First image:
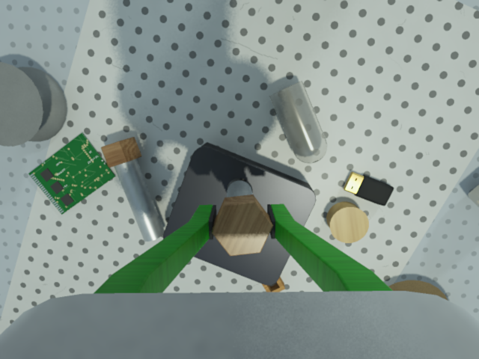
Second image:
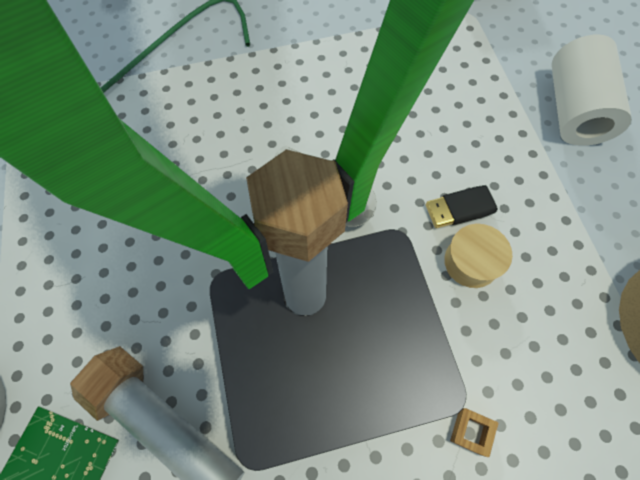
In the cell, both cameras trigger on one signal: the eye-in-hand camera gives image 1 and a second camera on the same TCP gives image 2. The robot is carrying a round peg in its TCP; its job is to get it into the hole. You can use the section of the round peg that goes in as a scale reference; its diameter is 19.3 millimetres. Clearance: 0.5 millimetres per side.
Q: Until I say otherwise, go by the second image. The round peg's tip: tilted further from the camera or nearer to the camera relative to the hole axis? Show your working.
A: Tip at (305,295)
50 mm back along its center line: (301,247)
If it were straight, that would be at (297,259)
The difference has a component of 10.9 px further from the camera
At about 2.55 px/mm, that's 10.9 / 2.55 = 4.3 mm
Its rear end leans asin(4.3 / 50) = 5° that way, so its tip points nearer to the camera
=> nearer
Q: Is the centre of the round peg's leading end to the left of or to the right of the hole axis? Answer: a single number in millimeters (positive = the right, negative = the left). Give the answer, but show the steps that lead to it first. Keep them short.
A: Tip at (305,295), hole at (304,295)
Gap along the axis ≈ 2.0 mm
Pushed straight in, it lands at (305,296)
Its miss has a component of 0.9 px to the right
Scale that way ≈ 2.1 px/mm
Offset = 0.9 / 2.1 = 0.4 mm
=> 0.4
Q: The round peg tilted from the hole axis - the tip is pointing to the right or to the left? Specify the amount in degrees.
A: 3 degrees left
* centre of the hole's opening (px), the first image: (239,190)
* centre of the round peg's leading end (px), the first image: (239,192)
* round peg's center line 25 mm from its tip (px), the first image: (240,200)
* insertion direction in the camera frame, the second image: [0.03, 0.38, 0.92]
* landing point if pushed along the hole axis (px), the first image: (239,192)
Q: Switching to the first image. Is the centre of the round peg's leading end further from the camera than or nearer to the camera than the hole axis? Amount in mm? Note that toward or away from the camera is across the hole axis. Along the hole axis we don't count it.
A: 1.0 mm further
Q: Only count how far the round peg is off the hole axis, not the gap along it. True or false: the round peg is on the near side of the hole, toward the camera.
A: False
